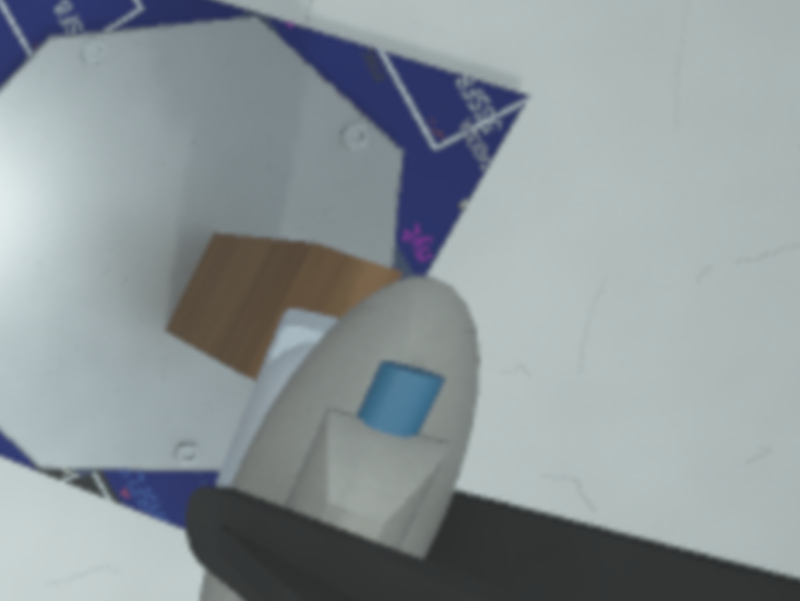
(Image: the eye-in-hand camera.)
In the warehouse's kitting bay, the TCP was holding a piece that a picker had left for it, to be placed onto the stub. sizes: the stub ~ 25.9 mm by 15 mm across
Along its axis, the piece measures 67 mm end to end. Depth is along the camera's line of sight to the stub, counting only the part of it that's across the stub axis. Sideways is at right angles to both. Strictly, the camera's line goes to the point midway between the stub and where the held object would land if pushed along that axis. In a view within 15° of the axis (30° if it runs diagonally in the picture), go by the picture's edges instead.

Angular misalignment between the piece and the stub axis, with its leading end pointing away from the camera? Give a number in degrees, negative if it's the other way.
16
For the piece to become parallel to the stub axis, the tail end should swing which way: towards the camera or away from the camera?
away
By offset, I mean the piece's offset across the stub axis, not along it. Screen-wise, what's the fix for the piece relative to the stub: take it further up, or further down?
Take it further up on the screen.
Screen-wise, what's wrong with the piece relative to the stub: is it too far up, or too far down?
It's too far down on the screen.
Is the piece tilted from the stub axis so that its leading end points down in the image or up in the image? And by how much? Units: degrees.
up, 10 degrees
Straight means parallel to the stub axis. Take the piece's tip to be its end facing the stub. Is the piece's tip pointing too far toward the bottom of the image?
No
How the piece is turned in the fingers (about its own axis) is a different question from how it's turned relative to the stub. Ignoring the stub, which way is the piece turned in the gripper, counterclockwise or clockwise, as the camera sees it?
It's turned clockwise in the gripper.
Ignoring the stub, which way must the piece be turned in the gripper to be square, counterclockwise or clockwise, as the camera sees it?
It must be turned counterclockwise in the gripper.
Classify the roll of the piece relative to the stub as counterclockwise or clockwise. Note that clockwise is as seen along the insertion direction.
counterclockwise
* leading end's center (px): [318, 412]
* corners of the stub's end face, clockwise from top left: [314, 242], [403, 272], [327, 407], [243, 376]
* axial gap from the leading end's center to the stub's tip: 19.4 mm
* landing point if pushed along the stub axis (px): [276, 389]
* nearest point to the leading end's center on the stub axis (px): [370, 341]
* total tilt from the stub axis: 19 degrees
